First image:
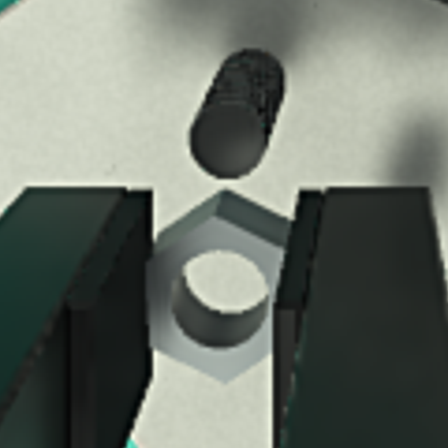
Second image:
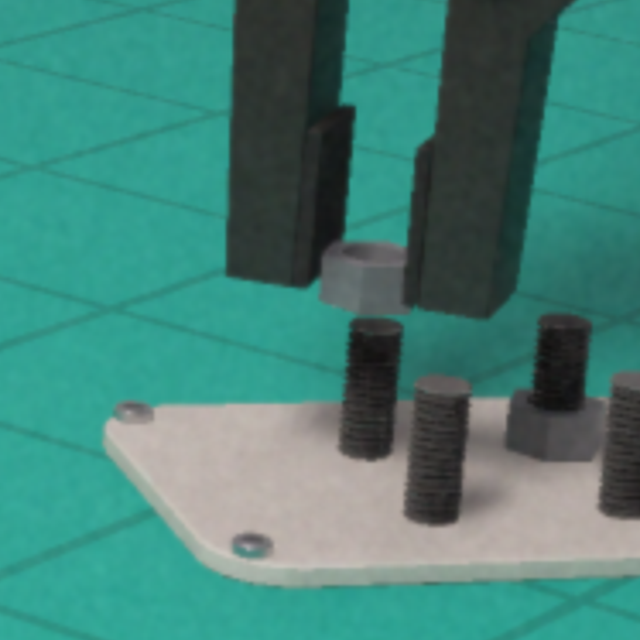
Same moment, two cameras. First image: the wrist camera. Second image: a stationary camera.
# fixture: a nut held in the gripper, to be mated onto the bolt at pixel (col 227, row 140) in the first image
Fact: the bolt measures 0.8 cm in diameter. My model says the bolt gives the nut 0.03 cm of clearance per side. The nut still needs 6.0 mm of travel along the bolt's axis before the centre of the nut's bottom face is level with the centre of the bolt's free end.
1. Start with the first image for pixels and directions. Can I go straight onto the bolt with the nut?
No. Move the nut 4.3 mm left and 8.6 mm towards the camera. Then guide it straight on.
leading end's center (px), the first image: (230, 265)
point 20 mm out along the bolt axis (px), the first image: (193, 225)
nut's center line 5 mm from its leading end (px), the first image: (222, 290)
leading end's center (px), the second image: (369, 301)
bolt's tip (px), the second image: (376, 323)
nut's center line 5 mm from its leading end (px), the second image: (372, 266)
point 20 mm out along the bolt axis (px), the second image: (389, 186)
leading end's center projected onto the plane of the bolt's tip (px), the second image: (365, 342)
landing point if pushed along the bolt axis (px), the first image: (239, 238)
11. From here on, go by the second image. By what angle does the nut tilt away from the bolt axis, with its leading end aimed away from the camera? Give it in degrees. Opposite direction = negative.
0
